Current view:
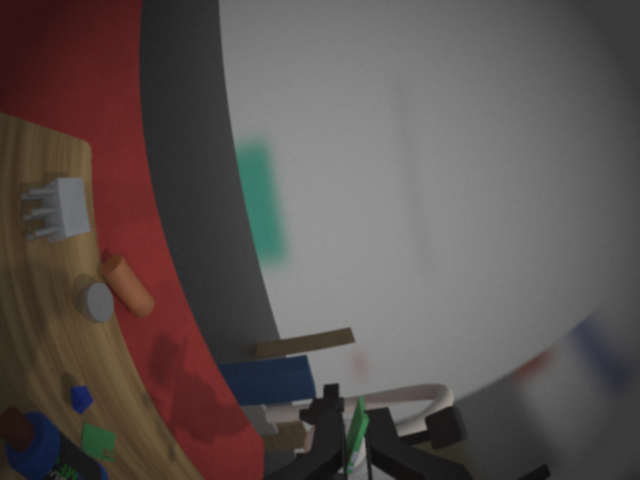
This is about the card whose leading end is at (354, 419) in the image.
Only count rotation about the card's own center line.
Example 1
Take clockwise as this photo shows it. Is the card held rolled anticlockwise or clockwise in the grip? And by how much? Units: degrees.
Clockwise, 18°
